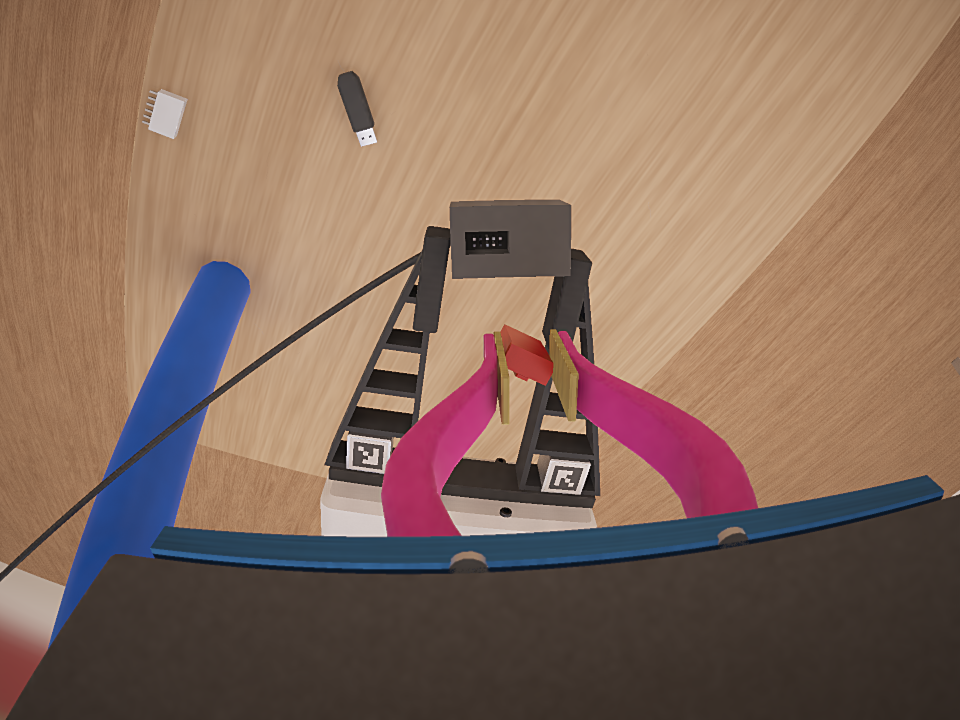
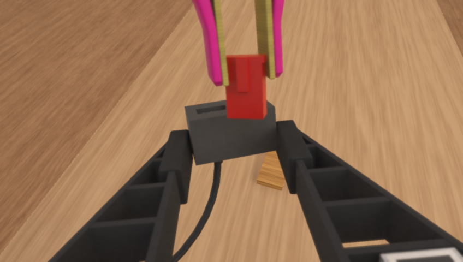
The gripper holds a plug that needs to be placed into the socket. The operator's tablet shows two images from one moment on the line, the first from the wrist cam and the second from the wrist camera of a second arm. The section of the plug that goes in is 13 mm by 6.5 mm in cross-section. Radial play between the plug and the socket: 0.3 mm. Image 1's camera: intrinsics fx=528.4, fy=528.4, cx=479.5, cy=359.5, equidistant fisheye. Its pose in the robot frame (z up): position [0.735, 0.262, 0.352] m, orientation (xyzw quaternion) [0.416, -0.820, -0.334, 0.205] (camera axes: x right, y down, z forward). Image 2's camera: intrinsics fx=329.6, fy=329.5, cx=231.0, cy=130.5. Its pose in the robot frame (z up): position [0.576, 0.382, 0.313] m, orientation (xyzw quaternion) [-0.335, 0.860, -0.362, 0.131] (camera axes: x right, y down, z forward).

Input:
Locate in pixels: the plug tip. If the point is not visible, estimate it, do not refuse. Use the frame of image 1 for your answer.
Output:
[517, 341]

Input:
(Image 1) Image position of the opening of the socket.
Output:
[487, 242]

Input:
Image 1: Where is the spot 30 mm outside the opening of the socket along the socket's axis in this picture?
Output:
[492, 261]

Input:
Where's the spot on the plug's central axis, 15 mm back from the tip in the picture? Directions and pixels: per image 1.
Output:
[525, 357]

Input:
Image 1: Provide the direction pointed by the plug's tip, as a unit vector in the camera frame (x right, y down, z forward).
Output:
[-0.08, -0.34, 0.94]

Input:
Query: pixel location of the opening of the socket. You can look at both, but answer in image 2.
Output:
[211, 109]

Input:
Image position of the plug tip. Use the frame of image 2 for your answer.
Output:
[247, 116]

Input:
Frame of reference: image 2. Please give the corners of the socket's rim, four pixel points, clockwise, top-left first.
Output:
[195, 109], [224, 104], [228, 109], [197, 114]

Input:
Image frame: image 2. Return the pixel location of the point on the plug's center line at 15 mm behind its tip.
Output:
[245, 74]

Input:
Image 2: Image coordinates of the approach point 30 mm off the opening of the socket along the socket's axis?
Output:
[202, 40]

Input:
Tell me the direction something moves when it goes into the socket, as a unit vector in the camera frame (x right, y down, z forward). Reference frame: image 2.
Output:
[0.10, 0.93, 0.36]

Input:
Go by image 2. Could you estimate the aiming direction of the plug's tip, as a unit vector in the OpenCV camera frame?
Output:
[0.06, 0.94, 0.33]

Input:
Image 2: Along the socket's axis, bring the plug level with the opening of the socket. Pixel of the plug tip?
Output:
[248, 128]

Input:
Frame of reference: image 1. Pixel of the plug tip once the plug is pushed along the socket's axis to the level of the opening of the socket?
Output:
[516, 336]

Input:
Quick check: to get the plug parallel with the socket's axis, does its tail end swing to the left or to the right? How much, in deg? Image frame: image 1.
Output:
3° left

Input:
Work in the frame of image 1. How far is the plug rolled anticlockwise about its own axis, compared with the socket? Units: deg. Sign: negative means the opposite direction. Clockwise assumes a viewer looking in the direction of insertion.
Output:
-28

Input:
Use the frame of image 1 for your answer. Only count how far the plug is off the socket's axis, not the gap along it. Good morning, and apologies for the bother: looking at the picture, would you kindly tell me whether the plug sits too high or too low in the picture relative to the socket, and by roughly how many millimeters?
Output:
Too low, by 30.4 mm

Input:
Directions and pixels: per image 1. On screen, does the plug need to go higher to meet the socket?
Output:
Yes

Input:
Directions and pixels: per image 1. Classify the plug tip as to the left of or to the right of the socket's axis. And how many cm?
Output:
0.95 cm right

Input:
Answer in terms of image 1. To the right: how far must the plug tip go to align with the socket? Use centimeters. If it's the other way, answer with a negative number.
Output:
-0.95

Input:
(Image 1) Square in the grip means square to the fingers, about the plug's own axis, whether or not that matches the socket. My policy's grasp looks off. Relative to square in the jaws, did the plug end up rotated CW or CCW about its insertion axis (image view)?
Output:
CW

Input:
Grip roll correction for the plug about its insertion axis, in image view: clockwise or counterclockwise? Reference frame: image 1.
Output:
counterclockwise

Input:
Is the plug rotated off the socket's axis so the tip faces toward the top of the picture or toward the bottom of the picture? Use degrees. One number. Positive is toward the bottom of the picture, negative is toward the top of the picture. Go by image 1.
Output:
2

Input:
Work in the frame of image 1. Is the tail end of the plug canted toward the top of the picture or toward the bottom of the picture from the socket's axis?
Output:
up
